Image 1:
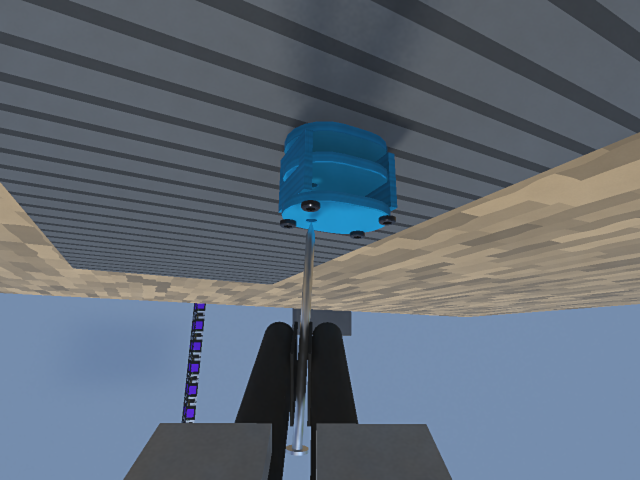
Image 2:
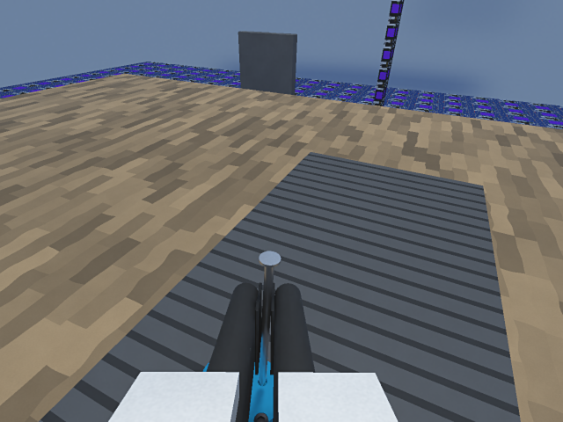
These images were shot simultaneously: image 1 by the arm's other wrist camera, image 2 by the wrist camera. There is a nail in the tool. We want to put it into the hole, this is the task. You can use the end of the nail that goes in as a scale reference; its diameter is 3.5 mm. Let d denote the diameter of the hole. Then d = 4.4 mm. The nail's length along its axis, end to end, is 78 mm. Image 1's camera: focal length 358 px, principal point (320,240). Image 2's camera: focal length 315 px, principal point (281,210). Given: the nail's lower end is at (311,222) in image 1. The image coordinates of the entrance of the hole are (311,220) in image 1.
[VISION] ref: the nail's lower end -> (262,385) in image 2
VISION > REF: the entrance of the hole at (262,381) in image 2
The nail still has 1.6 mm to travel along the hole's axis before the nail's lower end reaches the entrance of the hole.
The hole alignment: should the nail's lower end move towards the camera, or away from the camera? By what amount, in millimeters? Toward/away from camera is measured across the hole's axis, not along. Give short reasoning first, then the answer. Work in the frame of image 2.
Image 2: tip at (262,385), hole at (262,381)
Image 1: tip at (311,222), hole at (311,220)
Let g be the gap along the axis, d the offset away from image 2's camera, and s the offset to the right in image 2
s ≈ -0.2 mm
In image 2 it looks -1.9 mm out along the axis: 0.47 g + 0.88 d = -1.9
In image 1 it looks 0.5 mm out along the axis: 0.94 g + 0.33 d + 0.02 s = 0.5
Solving: g = 1.6 mm, d = -3.0 mm
Answer: Away, 3.0 mm

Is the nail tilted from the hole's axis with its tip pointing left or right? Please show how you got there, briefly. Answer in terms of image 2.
Tip at (262,385)
50 mm back along its center line: (266,313)
If it were straight, that would be at (260,317)
The difference has a component of 6.1 px right
At about 2.57 px/mm, that's 6.1 / 2.57 = 2.4 mm
Its tail end leans asin(2.4 / 50) = 3° that way, so its tip points left
Answer: Left

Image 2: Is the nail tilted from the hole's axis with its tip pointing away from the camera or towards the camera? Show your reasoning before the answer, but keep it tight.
If it were straight, the nail would be seen about 28° from end-on
It's seen about 30° from end-on
Its tail end leans 30 - 28 = 2° away from the camera, so its tip points towards the camera
Answer: Towards
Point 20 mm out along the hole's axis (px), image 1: (310,271)
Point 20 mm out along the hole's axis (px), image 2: (261,357)
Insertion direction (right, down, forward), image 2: [-0.02, 0.84, 0.55]
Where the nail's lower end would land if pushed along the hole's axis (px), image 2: (262,387)
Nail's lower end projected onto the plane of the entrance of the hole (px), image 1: (311,218)
